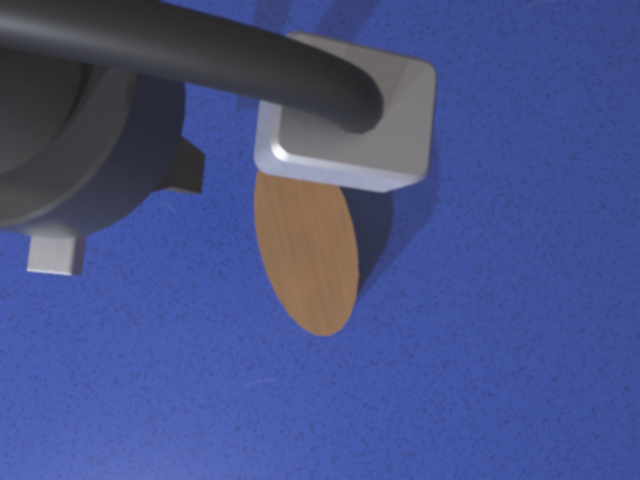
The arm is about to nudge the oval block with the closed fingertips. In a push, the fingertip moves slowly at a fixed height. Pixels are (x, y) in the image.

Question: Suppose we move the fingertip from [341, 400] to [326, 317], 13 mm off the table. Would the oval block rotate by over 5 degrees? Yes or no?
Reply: No
